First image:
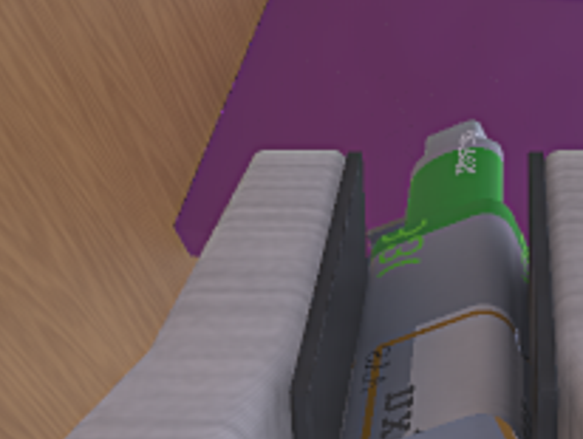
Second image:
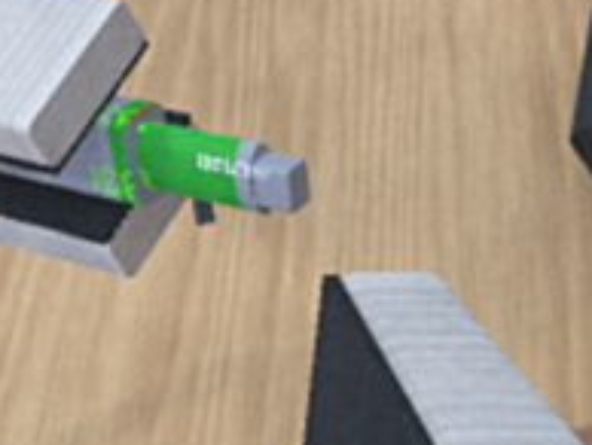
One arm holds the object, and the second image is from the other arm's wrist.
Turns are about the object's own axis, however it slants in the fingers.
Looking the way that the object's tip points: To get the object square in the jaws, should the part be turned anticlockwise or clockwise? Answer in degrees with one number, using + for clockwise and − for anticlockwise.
+23
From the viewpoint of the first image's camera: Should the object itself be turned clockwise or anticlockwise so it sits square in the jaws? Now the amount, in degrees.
clockwise, 23°
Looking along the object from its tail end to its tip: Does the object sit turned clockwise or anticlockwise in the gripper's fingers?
anticlockwise
